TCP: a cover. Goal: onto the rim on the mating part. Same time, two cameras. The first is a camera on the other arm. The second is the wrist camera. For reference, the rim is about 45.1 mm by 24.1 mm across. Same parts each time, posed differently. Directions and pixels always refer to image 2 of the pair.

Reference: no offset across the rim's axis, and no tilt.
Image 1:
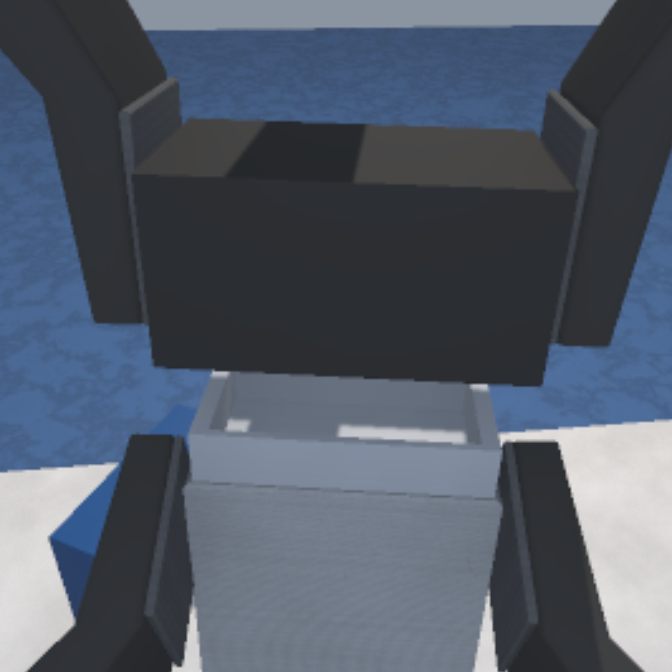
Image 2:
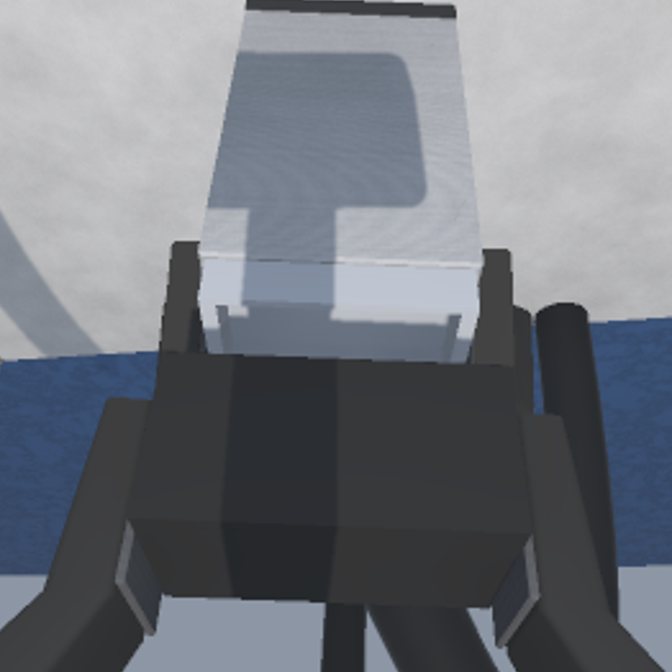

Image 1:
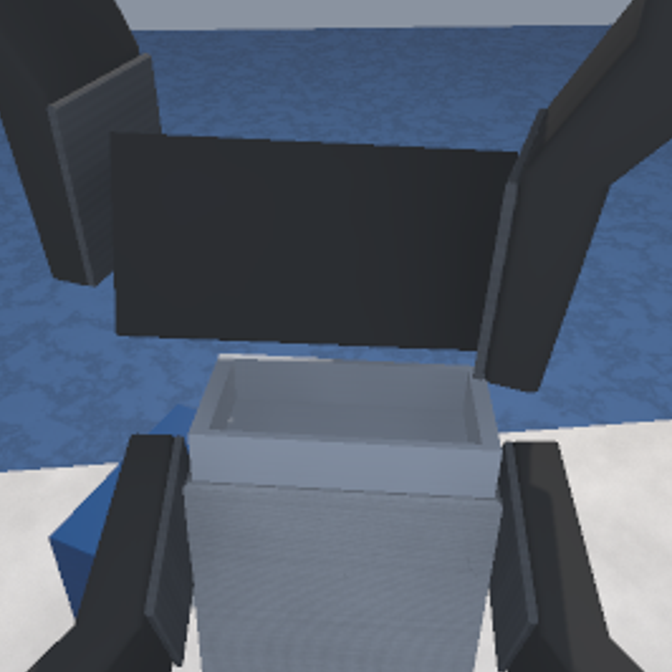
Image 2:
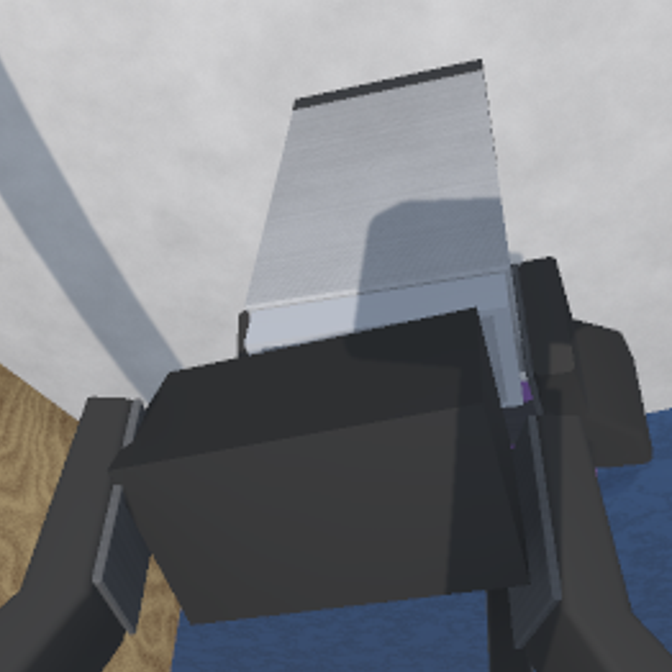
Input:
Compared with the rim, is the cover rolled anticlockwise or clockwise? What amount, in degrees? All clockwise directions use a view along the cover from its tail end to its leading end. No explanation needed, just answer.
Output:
Anticlockwise, 3.9°
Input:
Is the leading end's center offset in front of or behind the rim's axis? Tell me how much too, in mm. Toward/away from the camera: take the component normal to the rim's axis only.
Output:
In front, 1 mm
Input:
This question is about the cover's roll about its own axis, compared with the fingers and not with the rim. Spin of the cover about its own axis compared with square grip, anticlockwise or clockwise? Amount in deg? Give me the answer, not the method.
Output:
Anticlockwise, 19.4°

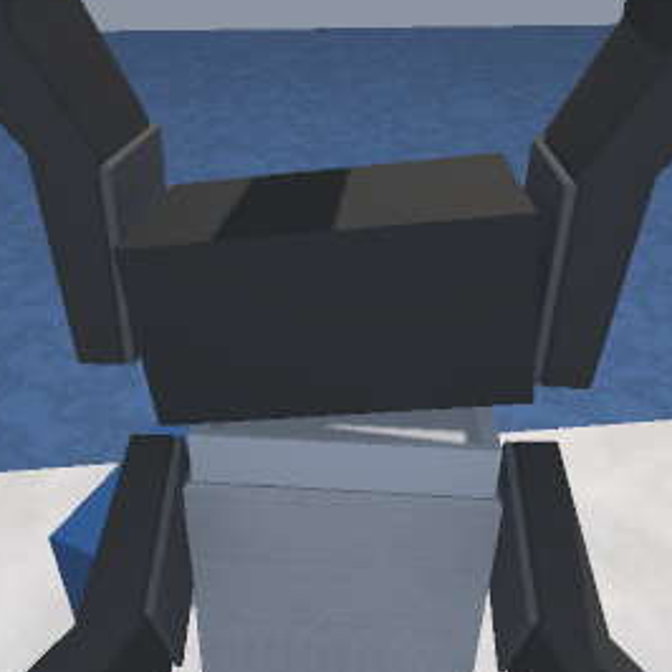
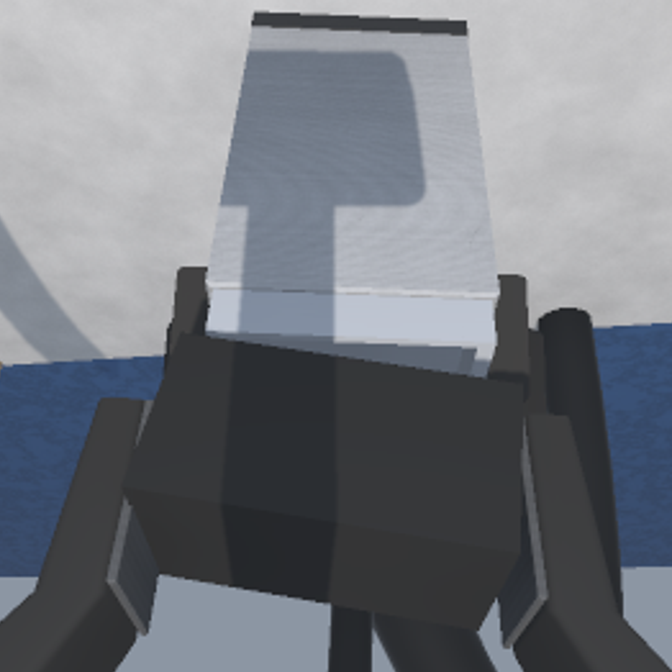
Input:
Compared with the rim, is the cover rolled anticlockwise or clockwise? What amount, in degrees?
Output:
0.0°
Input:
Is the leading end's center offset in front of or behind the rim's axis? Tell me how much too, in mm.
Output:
0 mm
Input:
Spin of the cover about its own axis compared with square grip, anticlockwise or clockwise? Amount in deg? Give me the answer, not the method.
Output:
Clockwise, 0.1°
